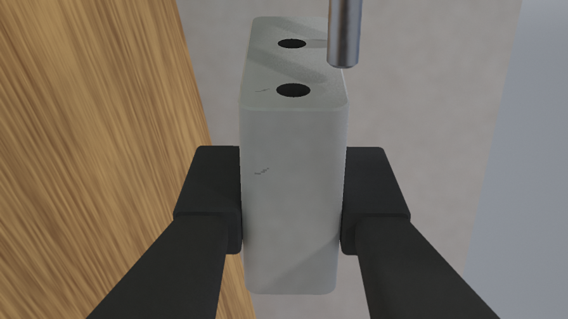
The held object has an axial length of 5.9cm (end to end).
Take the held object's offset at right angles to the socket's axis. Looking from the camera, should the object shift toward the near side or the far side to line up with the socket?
Near side

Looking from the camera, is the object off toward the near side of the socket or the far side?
Far side

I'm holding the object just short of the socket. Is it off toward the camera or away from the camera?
It's off away from the camera.

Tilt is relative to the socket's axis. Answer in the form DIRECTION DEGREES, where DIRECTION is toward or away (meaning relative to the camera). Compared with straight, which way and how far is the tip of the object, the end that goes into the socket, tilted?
toward 2.3

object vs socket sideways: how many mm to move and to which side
7 mm, left

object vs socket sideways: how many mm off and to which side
7 mm, right

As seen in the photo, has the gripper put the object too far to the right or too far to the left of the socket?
It has put it too far to the right.
